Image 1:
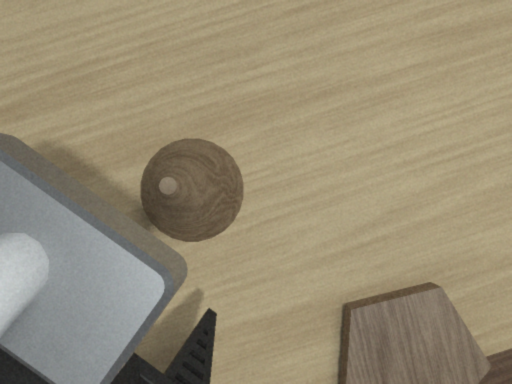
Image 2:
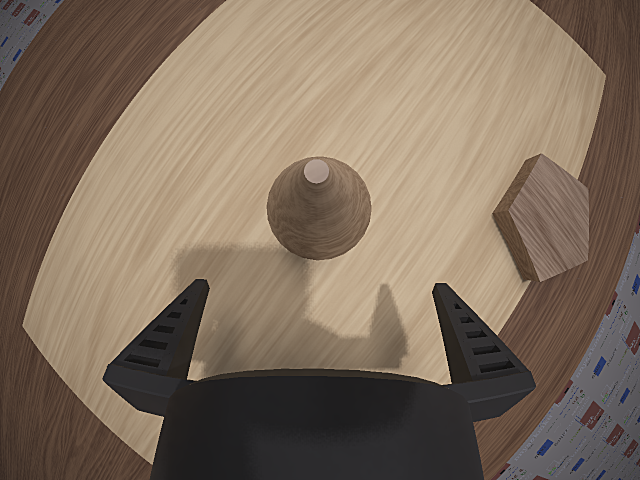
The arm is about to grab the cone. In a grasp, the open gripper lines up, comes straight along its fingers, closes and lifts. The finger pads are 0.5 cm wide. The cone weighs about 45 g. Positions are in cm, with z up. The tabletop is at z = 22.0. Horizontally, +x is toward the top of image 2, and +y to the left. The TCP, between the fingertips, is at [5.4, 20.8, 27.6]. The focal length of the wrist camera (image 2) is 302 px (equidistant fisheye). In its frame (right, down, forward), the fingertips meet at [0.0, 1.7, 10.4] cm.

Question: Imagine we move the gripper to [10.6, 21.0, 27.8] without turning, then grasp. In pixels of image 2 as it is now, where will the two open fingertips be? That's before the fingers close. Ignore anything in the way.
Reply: [204, 142] and [424, 143]

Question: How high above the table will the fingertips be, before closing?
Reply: 5.8 cm

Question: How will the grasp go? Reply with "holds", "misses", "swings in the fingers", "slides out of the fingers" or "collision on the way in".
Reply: holds
